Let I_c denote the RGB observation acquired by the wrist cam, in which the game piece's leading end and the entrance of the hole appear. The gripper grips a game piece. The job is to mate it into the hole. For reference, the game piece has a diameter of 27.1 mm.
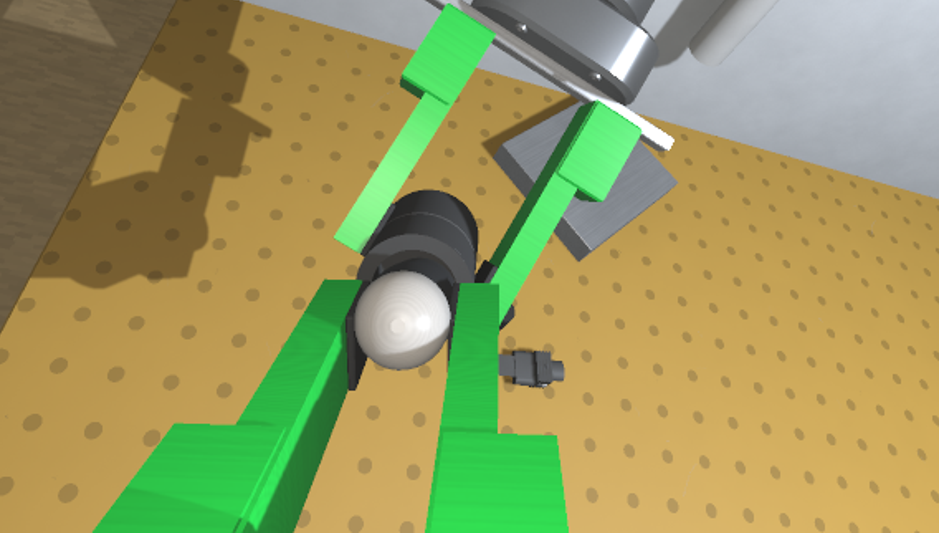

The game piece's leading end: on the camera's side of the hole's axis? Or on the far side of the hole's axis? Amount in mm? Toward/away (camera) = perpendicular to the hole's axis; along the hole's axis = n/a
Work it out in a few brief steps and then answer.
Leading end at (418, 297), hole at (414, 290)
Gap along the axis ≈ 7.4 mm
Pushed straight in, it lands at (421, 287)
Its miss has a component of 4.4 px towards the camera
Scale that way ≈ 2.55 px/mm
Offset = 4.4 / 2.55 = 1.7 mm
Final answer: camera's side, 1.7 mm
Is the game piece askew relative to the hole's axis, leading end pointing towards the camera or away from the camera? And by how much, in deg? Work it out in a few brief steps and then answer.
Leading end at (418, 297)
50 mm back along its center line: (406, 314)
If it were straight, that would be at (395, 384)
The difference has a component of 62.3 px towards the camera
At about 3.3 px/mm, that's 62.3 / 3.3 = 18.9 mm
Its rear end leans asin(18.9 / 50) = 22° that way, so its leading end points away from the camera
Final answer: away, 22°
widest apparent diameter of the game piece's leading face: 77 px
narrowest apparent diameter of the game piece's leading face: 74 px
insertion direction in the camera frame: [0.03, -0.23, 0.97]
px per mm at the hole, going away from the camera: 2.5
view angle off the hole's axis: 28°
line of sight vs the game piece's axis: 6°
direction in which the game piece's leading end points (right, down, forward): [-0.03, 0.16, 0.99]
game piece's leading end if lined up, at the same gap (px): (411, 299)
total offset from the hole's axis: 2.8 mm
